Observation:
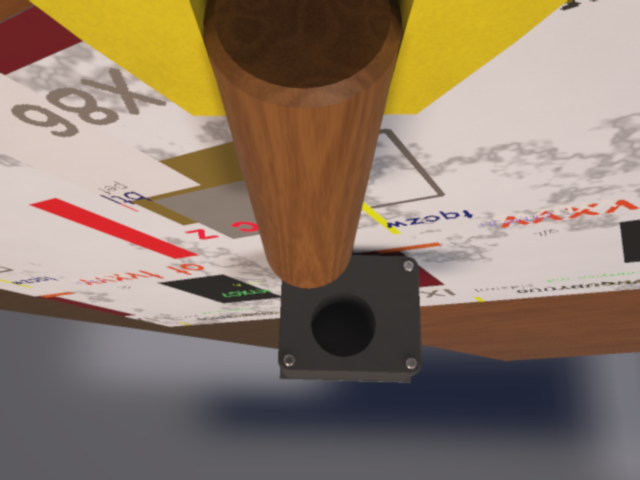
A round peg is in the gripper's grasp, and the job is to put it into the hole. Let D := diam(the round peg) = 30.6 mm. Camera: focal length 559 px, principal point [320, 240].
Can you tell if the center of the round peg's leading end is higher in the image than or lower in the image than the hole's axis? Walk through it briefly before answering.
Tip at [308, 247], hole at [343, 324]
Gap along the axis ≈ 82.1 mm
Pushed straight in, it lands at [308, 297]
Its miss has a component of 26.2 px up in the image
Scale that way ≈ 2.03 px/mm
Offset = 26.2 / 2.03 = 12.9 mm
Final answer: higher

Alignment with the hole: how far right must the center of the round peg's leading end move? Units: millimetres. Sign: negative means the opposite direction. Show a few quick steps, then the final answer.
Tip at [308, 247], hole at [343, 324]
Gap along the axis ≈ 82.1 mm
Pushed straight in, it lands at [308, 297]
Its miss has a component of 35.0 px left
Scale that way ≈ 2.05 px/mm
Offset = 35.0 / 2.05 = 17.1 mm
Final answer: 17.1

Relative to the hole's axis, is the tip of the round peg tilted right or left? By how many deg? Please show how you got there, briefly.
Tip at [308, 247]
50 mm back along its center line: [307, 191]
If it were straight, that would be at [308, 190]
The difference has a component of 1.7 px left
At about 3.75 px/mm, that's 1.7 / 3.75 = 0.5 mm
Its back end leans asin(0.5 / 50) = 1° that way, so its tip points right
Final answer: 1 degree right

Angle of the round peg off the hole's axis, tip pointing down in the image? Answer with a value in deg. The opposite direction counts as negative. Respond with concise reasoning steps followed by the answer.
Tip at [308, 247]
50 mm back along its center line: [307, 191]
If it were straight, that would be at [308, 190]
The difference has a component of 0.7 px down in the image
At about 3.46 px/mm, that's 0.7 / 3.46 = 0.2 mm
Its back end leans asin(0.2 / 50) = 0° that way
Final answer: 0
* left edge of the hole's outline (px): [311, 323]
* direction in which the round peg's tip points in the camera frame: [-0.01, 0.31, 0.95]
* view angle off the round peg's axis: 17 degrees
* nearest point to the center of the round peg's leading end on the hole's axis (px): [357, 283]
